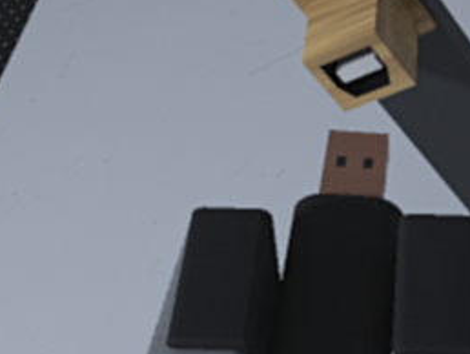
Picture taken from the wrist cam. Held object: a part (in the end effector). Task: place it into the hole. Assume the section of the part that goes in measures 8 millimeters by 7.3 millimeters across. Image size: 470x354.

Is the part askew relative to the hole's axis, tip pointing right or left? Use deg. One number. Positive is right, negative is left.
3
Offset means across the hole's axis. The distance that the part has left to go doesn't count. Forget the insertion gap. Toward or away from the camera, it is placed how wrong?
Too much toward the camera
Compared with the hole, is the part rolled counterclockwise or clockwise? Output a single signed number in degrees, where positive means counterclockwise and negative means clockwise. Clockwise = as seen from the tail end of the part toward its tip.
-31
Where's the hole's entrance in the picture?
[359, 73]
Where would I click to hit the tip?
[360, 148]
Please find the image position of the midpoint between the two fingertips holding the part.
[338, 257]
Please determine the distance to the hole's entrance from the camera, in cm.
17.0 cm
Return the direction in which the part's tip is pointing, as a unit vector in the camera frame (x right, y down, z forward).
[0.08, -0.77, 0.64]
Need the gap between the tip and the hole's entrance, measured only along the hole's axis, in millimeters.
15.2 mm
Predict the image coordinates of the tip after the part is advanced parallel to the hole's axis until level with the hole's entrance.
[366, 70]
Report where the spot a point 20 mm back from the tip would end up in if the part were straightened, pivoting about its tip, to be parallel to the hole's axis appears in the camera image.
[350, 267]
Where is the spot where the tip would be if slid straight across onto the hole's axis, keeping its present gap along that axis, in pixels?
[352, 151]
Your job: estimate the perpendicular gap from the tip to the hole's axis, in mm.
1.3 mm
